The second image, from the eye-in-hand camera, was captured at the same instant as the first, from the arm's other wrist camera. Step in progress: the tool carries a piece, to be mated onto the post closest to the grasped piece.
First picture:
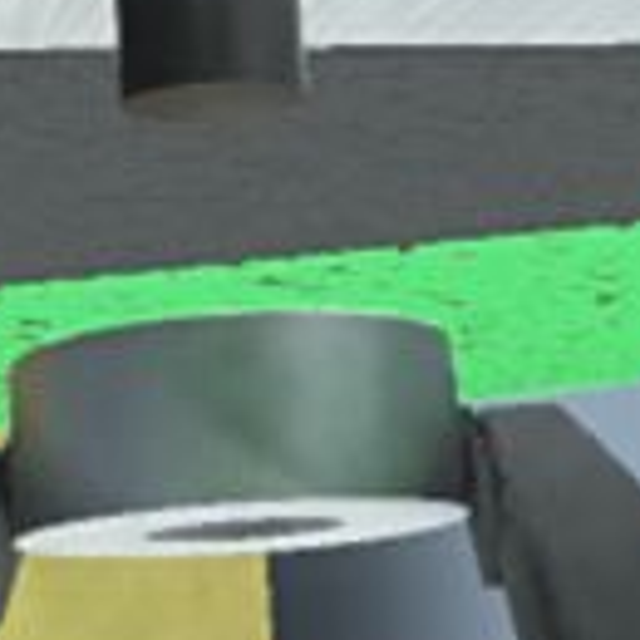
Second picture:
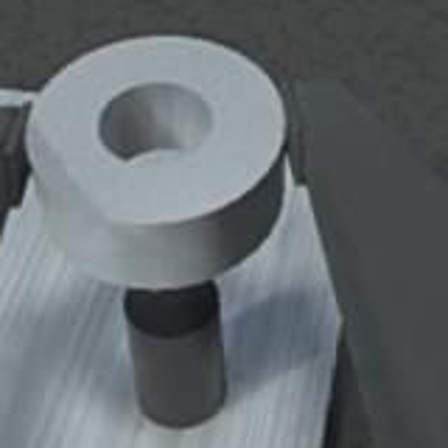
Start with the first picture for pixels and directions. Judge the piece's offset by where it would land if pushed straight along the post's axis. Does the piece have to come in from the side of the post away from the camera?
Yes
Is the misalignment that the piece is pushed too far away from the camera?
Yes
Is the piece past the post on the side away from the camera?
Yes
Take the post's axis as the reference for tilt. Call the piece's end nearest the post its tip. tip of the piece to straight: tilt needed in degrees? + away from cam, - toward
-5°
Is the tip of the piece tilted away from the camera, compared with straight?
Yes
